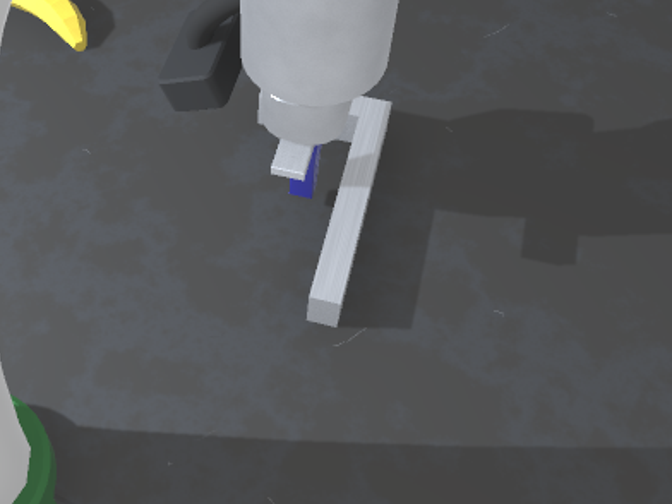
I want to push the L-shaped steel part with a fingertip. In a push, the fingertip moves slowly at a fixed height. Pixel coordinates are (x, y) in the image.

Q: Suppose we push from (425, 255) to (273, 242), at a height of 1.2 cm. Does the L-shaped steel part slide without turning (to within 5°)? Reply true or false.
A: false
